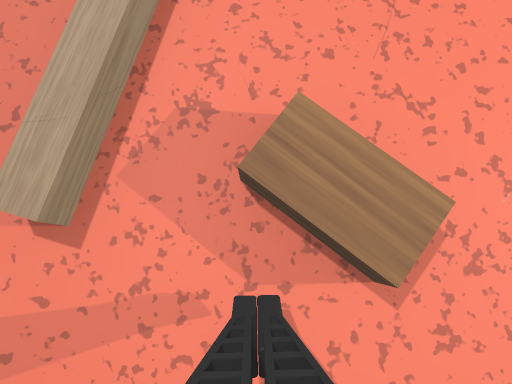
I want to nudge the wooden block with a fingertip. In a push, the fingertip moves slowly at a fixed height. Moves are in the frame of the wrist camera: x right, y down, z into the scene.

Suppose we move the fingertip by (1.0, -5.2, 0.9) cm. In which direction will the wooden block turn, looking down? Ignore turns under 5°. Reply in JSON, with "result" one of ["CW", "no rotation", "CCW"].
{"result": "CW"}
